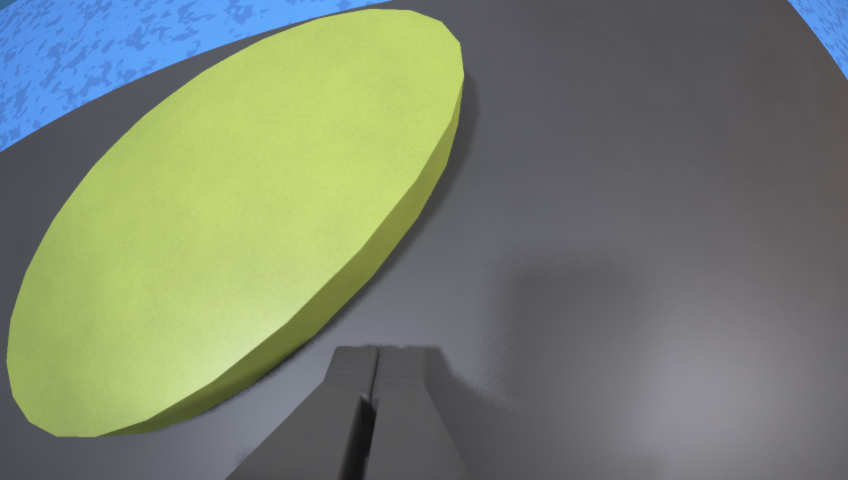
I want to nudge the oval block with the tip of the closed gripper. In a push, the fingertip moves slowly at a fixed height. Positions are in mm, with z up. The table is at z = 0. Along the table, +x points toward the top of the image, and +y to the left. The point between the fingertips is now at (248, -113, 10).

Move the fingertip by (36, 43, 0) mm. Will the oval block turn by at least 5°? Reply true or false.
false

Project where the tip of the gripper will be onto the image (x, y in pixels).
(232, 237)

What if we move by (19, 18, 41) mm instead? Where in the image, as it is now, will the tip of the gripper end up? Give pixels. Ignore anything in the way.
(251, 252)
